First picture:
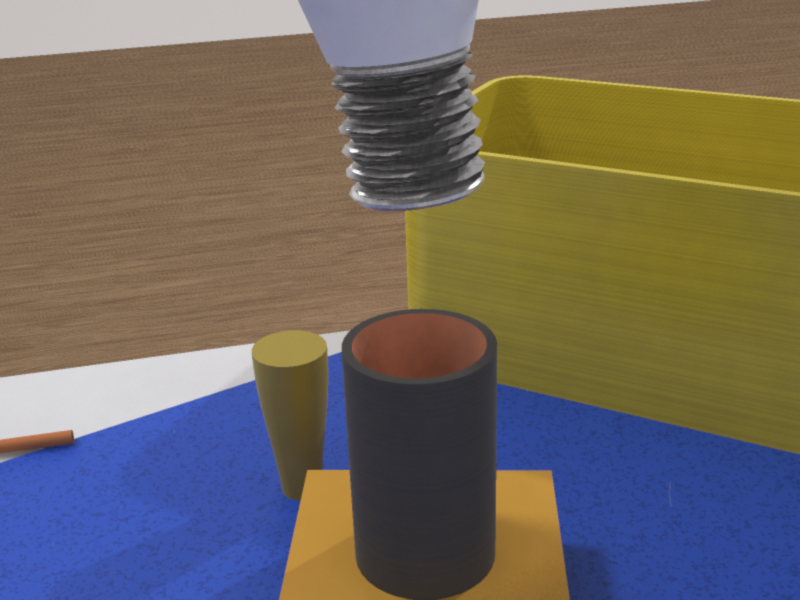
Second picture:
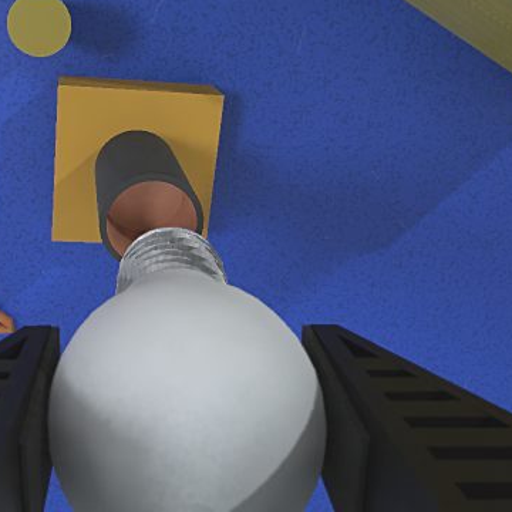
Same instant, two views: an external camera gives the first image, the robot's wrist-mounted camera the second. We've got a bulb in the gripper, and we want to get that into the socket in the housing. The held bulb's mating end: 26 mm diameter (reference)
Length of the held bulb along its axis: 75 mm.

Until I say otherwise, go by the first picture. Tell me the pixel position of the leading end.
(418, 189)
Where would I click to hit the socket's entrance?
(419, 343)
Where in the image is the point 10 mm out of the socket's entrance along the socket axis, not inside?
(417, 299)
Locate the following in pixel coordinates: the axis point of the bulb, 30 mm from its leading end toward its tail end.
(395, 26)
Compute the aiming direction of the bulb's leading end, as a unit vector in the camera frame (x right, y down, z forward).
[0.14, 0.91, 0.39]
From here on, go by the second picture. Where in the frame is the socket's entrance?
(151, 224)
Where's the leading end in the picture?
(170, 273)
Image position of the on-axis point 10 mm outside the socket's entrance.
(156, 237)
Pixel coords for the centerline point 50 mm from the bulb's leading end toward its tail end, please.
(183, 399)
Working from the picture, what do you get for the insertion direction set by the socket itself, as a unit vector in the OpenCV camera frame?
[-0.10, -0.31, 0.95]
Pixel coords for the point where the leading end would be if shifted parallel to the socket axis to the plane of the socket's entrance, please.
(154, 222)
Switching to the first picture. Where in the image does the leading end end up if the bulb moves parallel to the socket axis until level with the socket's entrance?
(422, 342)
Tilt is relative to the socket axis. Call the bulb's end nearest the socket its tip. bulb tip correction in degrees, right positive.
-6
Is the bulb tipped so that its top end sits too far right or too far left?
left
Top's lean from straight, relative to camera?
3° away from the camera.
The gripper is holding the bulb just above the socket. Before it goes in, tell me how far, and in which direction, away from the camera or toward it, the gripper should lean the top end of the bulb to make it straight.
3 degrees, toward the camera
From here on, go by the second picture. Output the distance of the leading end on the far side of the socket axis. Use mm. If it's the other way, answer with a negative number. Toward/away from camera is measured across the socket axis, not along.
0
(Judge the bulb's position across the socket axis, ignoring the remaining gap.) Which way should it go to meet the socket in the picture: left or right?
Left
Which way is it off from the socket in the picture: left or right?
Right
